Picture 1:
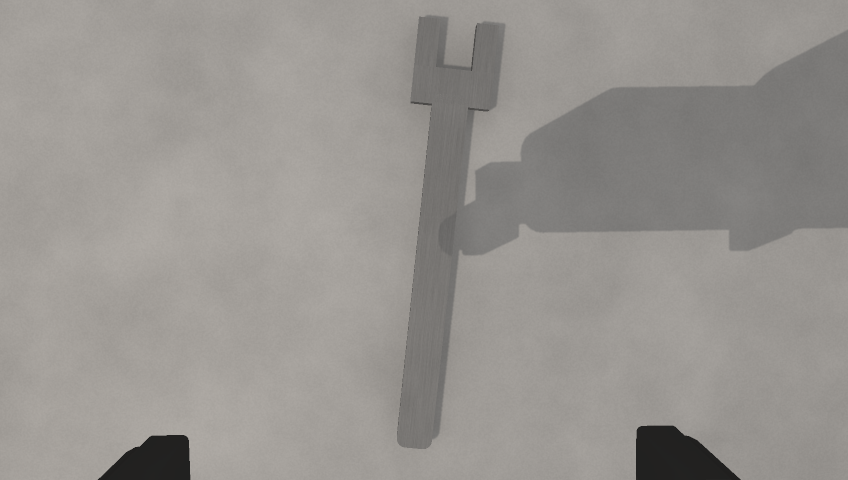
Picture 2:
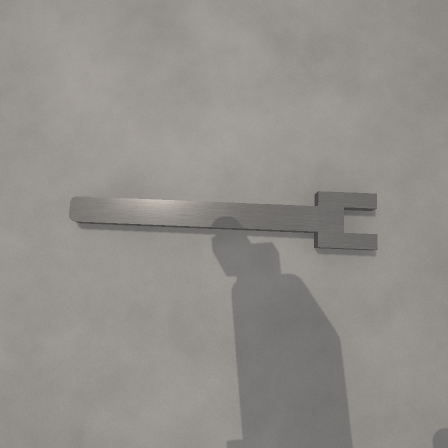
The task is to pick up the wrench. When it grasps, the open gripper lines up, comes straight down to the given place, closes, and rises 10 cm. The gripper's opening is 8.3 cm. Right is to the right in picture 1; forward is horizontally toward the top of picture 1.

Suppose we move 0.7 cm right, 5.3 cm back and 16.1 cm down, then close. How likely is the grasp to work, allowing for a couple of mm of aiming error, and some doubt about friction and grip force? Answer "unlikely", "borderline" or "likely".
borderline
